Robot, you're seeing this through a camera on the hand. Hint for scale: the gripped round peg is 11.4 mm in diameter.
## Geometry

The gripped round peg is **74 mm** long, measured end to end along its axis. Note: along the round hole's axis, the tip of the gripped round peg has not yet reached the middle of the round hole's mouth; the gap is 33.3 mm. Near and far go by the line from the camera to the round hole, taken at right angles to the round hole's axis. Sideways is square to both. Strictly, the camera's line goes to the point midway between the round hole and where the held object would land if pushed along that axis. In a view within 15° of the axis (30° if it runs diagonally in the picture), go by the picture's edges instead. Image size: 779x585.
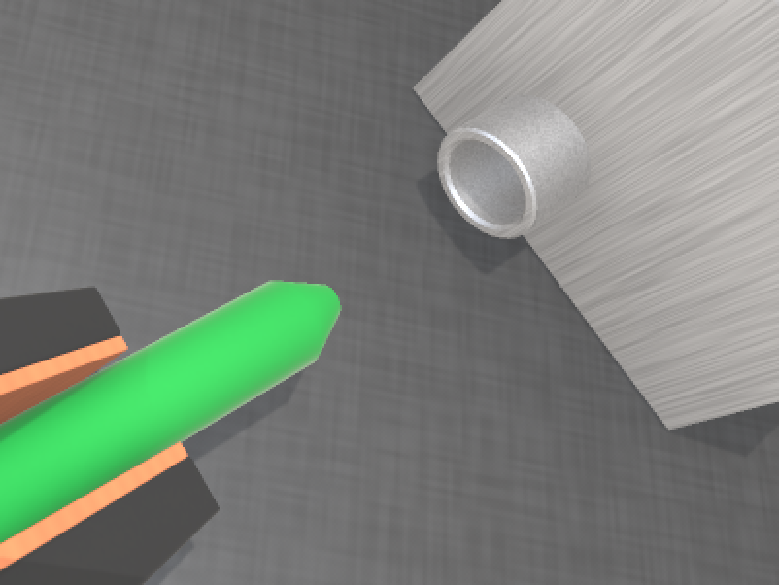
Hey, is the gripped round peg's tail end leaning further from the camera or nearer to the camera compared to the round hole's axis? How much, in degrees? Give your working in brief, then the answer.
If it were straight, the gripped round peg would be seen about 61° from end-on
It's seen about 57° from end-on
Its tail end leans 61 - 57 = 4° nearer to the camera, so its leading end points further from the camera
Answer: 4° nearer

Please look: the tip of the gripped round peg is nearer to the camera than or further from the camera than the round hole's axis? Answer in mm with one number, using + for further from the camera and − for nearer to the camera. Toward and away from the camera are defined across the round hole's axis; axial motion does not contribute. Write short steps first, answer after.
Leading end at [328, 300], round hole at [483, 184]
Gap along the axis ≈ 33.3 mm
Pushed straight in, it lands at [499, 188]
Its miss has a component of 11.1 px nearer to the camera
Scale that way ≈ 4.58 px/mm
Offset = 11.1 / 4.58 = 2.4 mm
Answer: -2.4

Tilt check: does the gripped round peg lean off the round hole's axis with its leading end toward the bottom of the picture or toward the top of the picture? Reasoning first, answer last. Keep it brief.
Leading end at [328, 300]
30 mm back along its center line: [136, 408]
If it were straight, that would be at [138, 424]
The difference has a component of 14.7 px toward the top of the picture
At about 8.95 px/mm, that's 14.7 / 8.95 = 1.6 mm
Its tail end leans asin(1.6 / 30) = 3° that way, so its leading end points toward the bottom of the picture
Answer: Down

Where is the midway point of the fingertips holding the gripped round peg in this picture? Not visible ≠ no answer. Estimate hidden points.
[100, 430]

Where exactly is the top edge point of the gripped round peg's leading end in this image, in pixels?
[319, 285]

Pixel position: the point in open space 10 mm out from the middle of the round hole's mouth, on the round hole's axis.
[435, 215]

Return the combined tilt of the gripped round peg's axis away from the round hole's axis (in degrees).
5
